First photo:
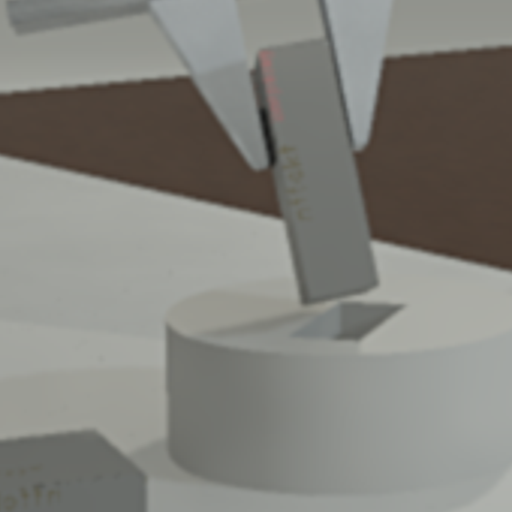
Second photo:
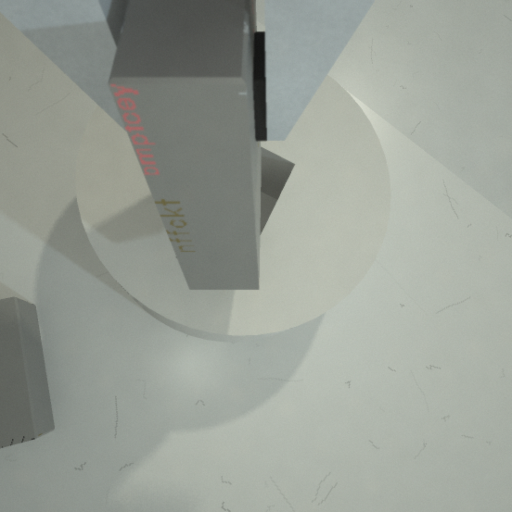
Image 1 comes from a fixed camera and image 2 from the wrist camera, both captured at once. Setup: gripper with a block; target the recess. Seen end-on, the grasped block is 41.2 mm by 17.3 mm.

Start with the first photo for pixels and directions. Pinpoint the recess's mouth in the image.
(349, 320)
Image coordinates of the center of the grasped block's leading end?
(339, 296)
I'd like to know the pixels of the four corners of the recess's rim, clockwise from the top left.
(287, 337), (340, 300), (408, 304), (359, 341)
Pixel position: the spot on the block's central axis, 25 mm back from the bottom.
(319, 200)
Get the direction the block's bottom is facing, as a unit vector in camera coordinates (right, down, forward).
[0.21, 0.98, -0.02]
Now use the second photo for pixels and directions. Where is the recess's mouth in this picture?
(238, 208)
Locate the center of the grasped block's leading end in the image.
(228, 221)
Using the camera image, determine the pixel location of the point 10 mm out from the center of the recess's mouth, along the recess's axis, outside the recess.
(241, 196)
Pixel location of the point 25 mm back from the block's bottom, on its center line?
(218, 158)
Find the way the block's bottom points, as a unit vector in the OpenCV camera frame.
[0.00, 0.46, 0.89]
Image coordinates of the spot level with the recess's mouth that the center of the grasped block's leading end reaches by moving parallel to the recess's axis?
(226, 229)
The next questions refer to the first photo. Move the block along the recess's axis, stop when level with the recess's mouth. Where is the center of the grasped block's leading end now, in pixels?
(340, 326)
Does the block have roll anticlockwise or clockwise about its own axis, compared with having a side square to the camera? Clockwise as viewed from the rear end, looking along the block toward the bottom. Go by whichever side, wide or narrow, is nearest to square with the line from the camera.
anticlockwise
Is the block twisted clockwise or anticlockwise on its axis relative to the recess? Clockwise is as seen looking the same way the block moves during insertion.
anticlockwise
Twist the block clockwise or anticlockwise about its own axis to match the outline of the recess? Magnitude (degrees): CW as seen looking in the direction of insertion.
clockwise, 23°
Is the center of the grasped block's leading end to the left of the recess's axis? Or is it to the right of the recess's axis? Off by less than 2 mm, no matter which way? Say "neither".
left
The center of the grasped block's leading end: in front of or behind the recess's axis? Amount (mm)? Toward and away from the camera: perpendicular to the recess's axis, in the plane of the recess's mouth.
in front, 7 mm
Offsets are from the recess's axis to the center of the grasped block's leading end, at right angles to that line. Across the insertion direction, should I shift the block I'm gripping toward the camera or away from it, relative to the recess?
I should shift it away from the camera.
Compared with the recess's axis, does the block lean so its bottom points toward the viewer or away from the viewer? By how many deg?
toward, 14°
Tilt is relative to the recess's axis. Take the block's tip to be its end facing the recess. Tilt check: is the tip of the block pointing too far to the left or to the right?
right
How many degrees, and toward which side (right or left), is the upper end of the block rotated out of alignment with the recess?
11° to the left
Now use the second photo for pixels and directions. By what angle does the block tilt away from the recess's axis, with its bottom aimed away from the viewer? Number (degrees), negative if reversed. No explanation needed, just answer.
-13
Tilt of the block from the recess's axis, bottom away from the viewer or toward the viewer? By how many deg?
toward, 13°
